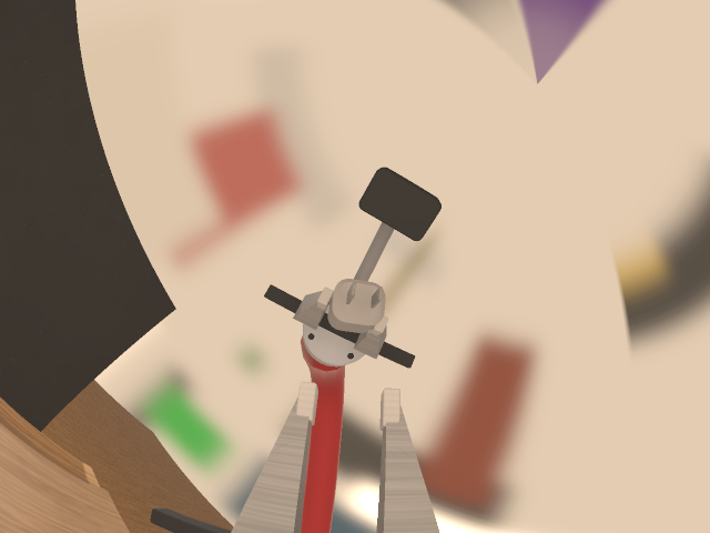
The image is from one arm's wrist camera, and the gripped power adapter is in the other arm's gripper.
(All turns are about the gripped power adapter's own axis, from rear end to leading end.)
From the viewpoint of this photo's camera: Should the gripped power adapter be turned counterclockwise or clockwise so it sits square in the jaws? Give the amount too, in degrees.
Clockwise, 18°
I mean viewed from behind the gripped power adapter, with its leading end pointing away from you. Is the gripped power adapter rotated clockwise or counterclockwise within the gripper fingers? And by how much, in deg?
Clockwise, 18°
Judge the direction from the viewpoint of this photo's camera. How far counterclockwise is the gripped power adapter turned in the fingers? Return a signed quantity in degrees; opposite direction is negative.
18
